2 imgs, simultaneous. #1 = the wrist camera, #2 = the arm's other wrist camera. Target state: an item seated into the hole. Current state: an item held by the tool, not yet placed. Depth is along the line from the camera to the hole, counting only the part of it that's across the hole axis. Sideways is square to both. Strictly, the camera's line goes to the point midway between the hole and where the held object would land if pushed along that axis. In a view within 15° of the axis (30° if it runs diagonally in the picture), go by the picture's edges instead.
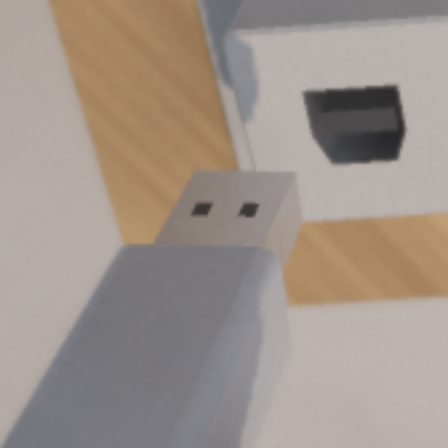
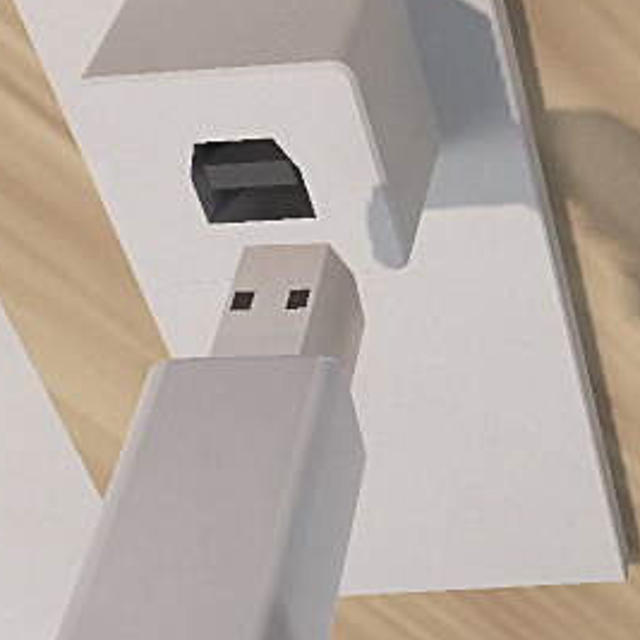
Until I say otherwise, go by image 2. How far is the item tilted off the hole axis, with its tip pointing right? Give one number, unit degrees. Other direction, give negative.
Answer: -2

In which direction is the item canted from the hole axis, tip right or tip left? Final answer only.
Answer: Left

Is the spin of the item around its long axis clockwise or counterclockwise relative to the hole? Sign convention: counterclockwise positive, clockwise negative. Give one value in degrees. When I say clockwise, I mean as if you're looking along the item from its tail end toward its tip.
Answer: -5

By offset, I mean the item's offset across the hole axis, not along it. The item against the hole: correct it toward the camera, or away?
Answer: away

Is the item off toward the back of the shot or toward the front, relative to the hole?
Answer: Toward the front
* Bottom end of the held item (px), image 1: (252, 208)
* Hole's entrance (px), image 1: (357, 125)
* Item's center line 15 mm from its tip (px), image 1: (195, 325)
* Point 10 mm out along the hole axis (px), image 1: (336, 190)
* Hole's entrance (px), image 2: (248, 181)
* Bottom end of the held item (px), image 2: (297, 282)
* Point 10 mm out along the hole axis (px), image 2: (212, 270)
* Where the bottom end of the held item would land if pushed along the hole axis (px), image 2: (334, 175)
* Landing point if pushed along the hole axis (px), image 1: (283, 131)

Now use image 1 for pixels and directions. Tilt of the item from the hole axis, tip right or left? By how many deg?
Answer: 2° right

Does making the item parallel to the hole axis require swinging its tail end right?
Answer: Yes
